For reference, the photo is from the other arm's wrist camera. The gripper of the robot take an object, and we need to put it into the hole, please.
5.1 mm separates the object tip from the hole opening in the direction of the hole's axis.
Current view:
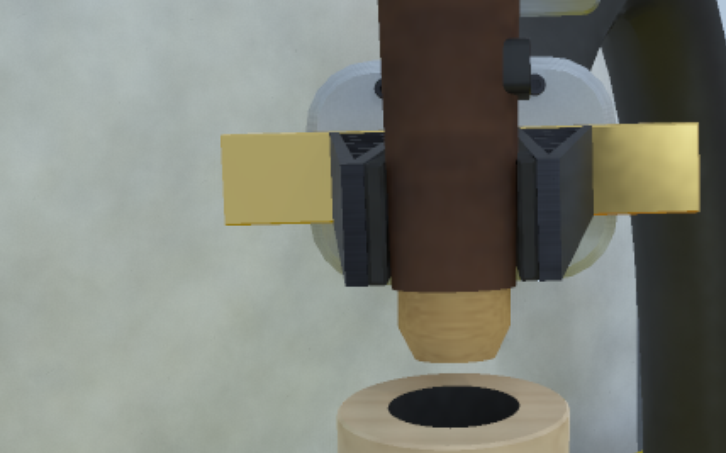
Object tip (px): (455, 357)
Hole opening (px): (454, 405)
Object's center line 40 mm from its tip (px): (449, 56)
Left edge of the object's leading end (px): (414, 358)
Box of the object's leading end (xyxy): [414, 351, 495, 363]
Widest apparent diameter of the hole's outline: 131 px
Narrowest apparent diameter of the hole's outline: 42 px
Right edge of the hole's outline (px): (519, 404)
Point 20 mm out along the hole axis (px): (452, 253)
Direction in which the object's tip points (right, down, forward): [0.02, 1.00, 0.00]
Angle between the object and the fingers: 85°
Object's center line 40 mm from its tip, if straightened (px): (453, 53)
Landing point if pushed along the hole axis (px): (455, 394)
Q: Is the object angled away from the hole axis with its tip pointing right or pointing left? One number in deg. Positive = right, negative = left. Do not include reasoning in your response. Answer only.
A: 1
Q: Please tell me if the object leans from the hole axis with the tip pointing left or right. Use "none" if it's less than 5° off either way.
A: none
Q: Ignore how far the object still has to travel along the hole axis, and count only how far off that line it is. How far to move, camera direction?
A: 4.6 mm toward the camera.
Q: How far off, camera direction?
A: 4.6 mm too far from the camera.
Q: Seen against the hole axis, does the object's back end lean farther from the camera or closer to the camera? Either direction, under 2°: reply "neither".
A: Farther
